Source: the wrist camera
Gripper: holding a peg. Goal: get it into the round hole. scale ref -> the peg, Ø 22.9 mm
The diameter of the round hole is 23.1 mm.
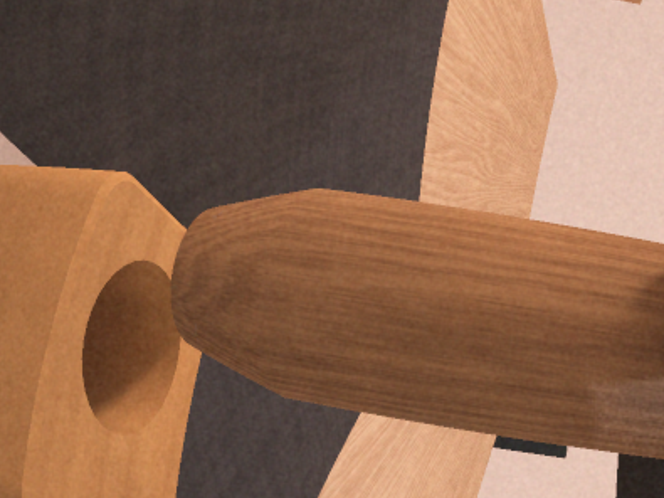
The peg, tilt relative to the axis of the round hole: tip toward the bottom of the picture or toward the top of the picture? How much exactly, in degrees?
0 degrees

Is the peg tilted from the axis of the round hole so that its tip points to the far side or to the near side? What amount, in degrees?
0 degrees

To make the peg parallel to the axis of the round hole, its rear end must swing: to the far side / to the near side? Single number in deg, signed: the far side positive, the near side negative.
0

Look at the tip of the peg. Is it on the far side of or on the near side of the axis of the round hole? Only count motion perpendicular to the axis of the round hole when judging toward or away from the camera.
near side

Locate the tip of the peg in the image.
(209, 277)

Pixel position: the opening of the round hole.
(135, 348)

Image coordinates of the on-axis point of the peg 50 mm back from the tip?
(627, 346)

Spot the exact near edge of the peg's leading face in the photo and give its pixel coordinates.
(173, 265)

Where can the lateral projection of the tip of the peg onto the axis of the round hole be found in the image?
(223, 367)

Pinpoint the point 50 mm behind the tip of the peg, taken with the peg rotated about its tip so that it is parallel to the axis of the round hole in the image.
(627, 346)

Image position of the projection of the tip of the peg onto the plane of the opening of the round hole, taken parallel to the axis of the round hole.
(117, 263)

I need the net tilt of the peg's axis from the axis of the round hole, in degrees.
0 degrees
